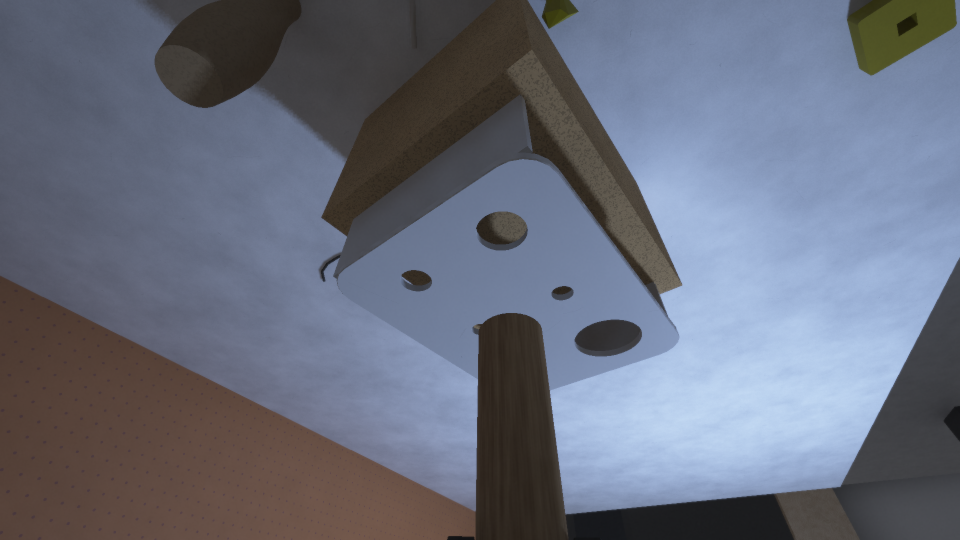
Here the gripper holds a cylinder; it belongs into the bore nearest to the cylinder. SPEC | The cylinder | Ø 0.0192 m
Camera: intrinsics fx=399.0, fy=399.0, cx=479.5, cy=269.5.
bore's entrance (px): (501, 231)
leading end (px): (510, 333)
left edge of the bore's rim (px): (475, 233)
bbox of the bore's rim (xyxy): [475, 211, 527, 250]
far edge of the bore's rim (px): (502, 250)
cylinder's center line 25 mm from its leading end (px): (514, 412)
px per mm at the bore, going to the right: 2.7
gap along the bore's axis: 45.2 mm
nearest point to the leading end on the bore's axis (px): (505, 331)
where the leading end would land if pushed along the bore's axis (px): (505, 233)

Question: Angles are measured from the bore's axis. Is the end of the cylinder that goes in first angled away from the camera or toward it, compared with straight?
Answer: away

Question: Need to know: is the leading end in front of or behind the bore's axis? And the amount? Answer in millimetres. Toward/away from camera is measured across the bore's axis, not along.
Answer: behind, 0.9 mm

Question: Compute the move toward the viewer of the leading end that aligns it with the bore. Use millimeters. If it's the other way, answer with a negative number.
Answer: 0.9

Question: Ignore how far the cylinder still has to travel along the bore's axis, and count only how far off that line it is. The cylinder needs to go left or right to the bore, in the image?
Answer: Left
